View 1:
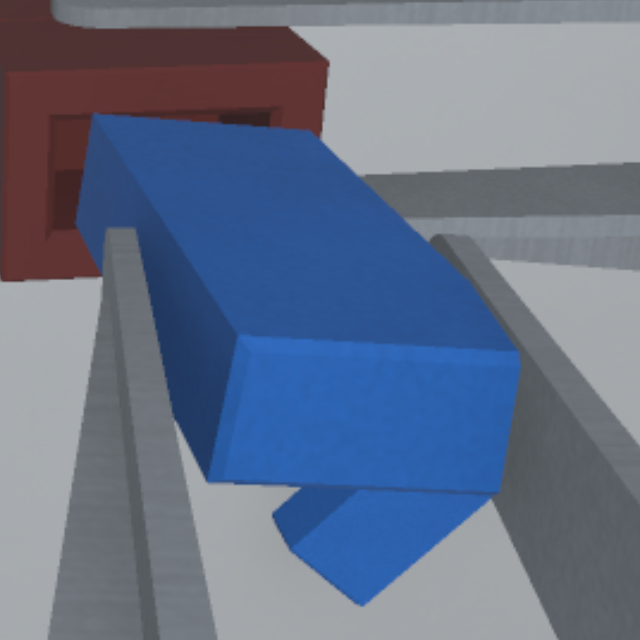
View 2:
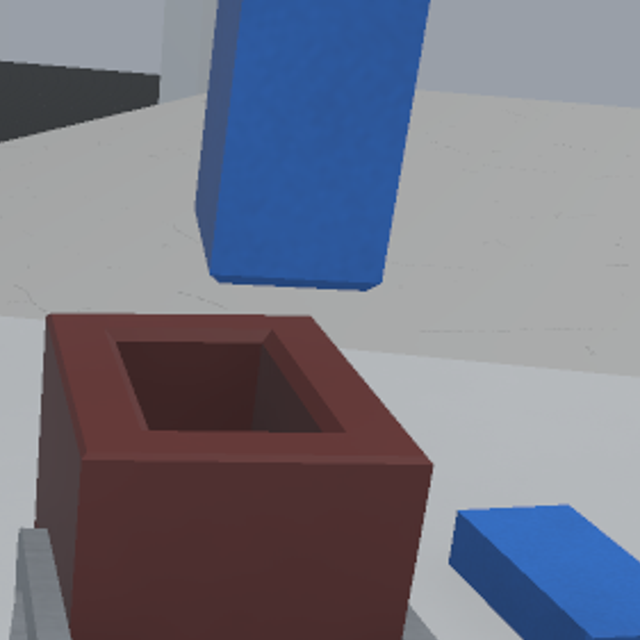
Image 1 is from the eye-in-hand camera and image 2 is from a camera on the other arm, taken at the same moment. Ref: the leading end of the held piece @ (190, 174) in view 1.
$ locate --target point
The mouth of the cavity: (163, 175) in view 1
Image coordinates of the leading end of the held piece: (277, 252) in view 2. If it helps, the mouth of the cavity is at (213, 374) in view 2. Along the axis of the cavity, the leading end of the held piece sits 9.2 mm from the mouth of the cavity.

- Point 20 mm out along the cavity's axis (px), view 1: (220, 256)
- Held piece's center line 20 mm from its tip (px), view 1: (253, 258)
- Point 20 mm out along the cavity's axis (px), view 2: (243, 95)
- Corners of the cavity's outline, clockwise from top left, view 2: (116, 330), (263, 332), (330, 428), (152, 425)
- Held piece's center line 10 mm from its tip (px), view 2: (297, 107)
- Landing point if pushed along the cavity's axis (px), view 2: (262, 375)
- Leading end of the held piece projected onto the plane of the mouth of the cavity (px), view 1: (165, 141)

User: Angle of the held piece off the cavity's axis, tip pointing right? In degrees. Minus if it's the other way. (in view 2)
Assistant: -1

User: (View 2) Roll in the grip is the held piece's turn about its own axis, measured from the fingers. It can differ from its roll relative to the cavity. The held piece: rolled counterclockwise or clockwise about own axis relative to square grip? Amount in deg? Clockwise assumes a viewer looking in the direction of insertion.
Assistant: Clockwise, 6°

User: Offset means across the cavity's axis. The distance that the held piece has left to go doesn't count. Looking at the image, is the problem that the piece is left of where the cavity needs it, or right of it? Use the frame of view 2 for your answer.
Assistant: It's right of it.

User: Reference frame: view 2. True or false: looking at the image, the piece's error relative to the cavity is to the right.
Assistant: True

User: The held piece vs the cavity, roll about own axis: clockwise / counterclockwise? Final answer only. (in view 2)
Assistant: Clockwise

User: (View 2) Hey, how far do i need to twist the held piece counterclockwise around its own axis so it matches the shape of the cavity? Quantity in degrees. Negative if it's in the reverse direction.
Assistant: +7
